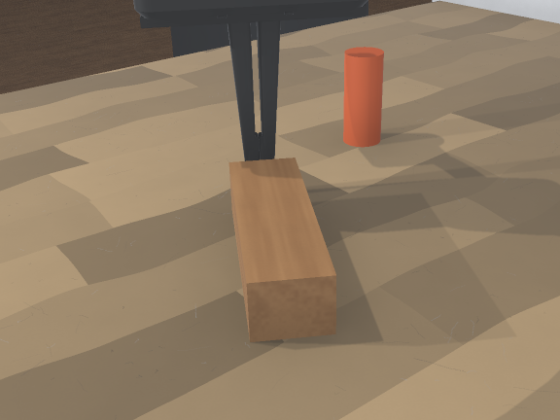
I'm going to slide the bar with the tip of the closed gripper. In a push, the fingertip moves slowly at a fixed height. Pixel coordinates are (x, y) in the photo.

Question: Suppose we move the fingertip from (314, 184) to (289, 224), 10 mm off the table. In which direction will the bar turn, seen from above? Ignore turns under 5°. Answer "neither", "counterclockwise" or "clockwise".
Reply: counterclockwise
